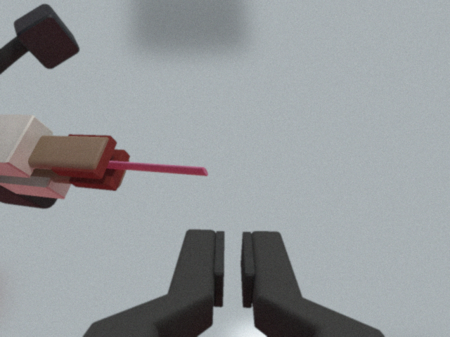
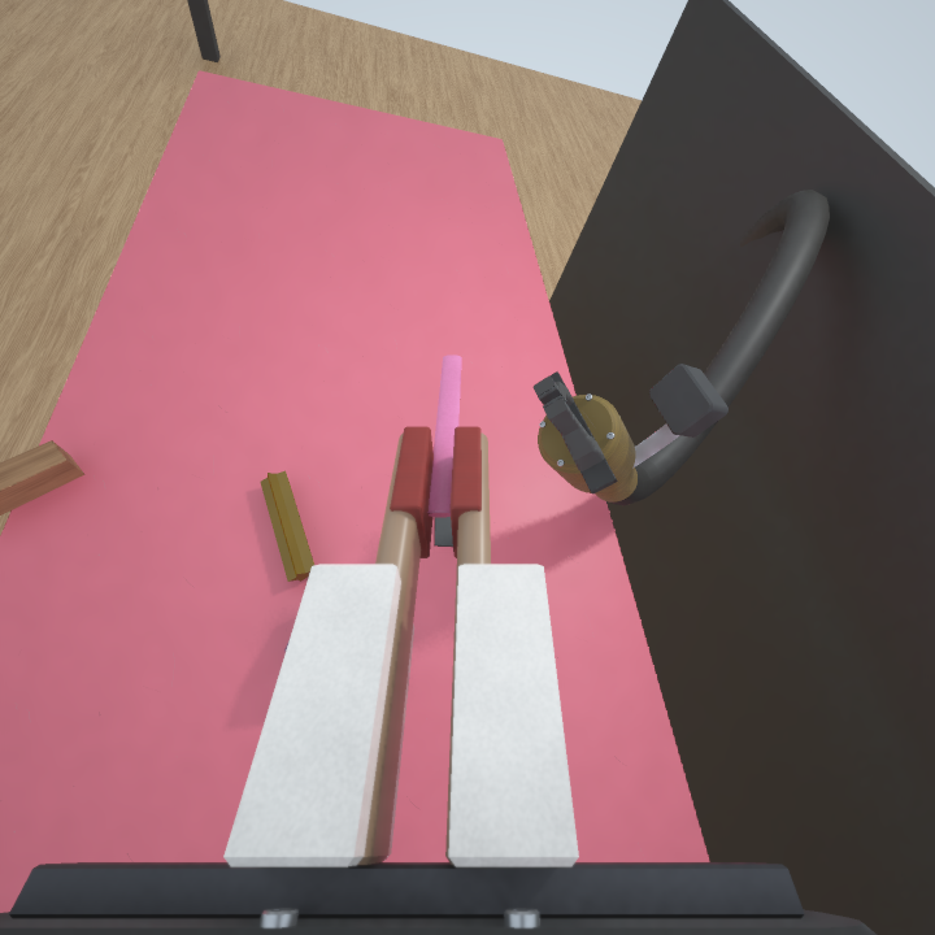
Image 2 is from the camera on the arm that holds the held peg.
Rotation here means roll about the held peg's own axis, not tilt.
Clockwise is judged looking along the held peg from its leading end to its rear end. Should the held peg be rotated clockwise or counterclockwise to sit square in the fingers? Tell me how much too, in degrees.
0°
